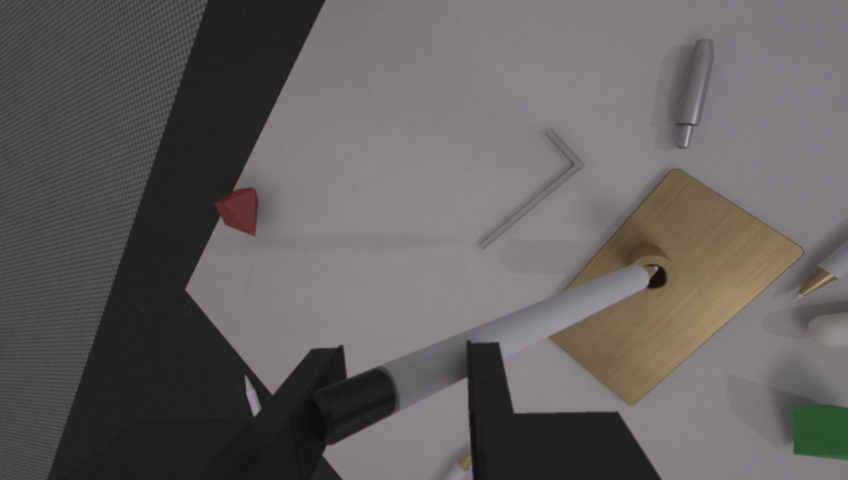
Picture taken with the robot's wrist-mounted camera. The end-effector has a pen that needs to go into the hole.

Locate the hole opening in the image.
[652, 277]
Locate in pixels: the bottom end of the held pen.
[656, 267]
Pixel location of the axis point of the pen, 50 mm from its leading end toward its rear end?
[585, 299]
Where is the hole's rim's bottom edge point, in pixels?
[652, 288]
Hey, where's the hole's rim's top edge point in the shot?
[653, 265]
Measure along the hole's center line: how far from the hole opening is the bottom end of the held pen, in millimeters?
Can't tell exactly when looking along the axis: roughly 14 to 34 mm. A side view would settle it.
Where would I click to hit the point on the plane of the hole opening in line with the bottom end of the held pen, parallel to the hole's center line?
[652, 259]
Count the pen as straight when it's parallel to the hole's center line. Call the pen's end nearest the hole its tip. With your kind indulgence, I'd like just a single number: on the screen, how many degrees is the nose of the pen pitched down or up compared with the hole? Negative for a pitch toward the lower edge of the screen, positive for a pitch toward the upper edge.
+4°
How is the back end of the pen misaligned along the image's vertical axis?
Tilted down
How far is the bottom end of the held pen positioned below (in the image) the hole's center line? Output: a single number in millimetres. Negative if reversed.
-7.3
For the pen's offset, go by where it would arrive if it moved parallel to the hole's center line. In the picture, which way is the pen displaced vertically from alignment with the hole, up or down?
Up
